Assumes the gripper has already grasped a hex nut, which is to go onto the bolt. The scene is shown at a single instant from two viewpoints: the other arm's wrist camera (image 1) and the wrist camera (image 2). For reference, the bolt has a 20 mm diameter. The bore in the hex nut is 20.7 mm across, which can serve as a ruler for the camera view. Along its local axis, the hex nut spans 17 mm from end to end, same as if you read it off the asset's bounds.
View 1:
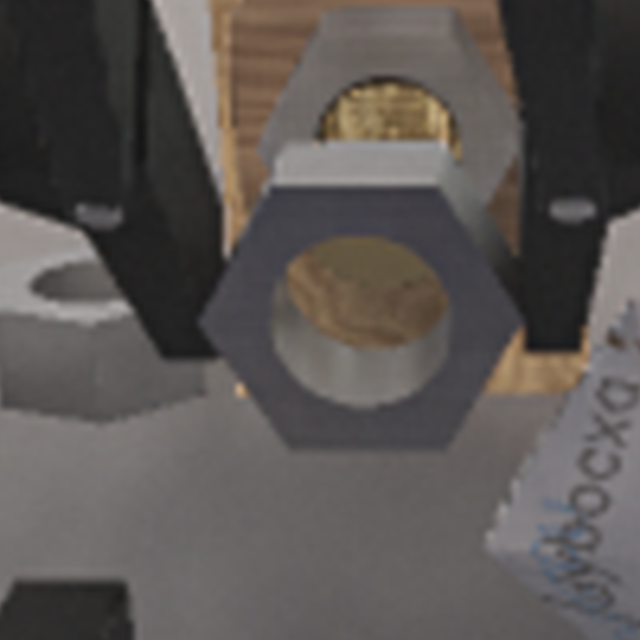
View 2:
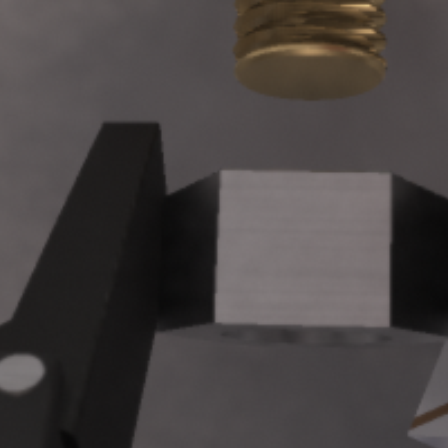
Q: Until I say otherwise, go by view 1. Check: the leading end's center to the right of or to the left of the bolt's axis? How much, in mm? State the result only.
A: 0.4 mm right

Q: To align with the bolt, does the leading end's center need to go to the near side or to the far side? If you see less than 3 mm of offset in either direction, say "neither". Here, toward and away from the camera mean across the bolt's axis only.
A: neither

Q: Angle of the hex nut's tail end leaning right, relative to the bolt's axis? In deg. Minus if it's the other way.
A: -1

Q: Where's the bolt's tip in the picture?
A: (377, 219)

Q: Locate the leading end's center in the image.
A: (372, 270)

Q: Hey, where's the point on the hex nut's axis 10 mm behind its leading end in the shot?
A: (365, 300)

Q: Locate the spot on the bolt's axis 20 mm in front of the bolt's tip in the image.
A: (368, 274)

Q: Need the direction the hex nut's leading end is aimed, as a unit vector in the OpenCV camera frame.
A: [-0.01, -0.46, 0.89]

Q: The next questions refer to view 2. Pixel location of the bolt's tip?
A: (309, 78)

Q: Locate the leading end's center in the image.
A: (310, 200)

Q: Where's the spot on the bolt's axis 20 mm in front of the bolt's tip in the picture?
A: (308, 235)

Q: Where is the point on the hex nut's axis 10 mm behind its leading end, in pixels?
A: (308, 280)

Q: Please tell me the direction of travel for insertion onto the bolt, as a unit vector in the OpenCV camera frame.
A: [0.00, -0.95, 0.30]

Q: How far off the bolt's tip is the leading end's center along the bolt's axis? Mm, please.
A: 15.3 mm

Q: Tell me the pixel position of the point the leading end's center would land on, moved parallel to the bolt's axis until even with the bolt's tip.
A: (311, 82)

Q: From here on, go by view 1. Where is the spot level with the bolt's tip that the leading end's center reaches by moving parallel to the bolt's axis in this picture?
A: (378, 229)

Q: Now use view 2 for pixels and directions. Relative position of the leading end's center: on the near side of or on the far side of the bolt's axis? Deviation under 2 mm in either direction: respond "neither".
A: neither
